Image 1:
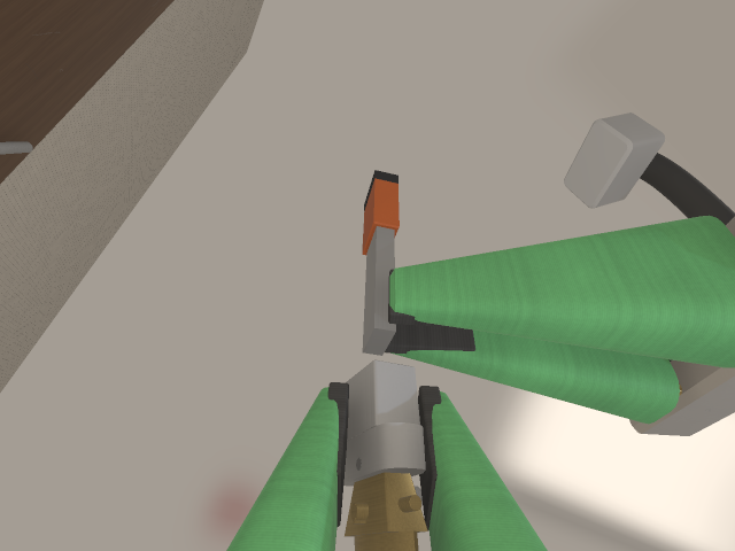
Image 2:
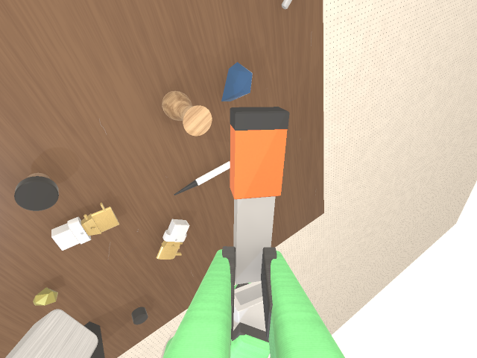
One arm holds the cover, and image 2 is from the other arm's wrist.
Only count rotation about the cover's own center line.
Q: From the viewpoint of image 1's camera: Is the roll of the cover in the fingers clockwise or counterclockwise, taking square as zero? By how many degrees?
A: Clockwise, 25.3°

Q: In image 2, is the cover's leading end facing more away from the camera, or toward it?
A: Toward

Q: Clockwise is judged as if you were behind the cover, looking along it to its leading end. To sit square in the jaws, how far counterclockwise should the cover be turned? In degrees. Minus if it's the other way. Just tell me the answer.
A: 25.3

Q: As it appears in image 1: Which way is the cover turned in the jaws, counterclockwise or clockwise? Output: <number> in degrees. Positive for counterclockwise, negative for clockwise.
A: -25.3

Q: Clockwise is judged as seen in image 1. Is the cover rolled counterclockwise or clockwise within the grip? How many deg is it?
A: Clockwise, 25.3°
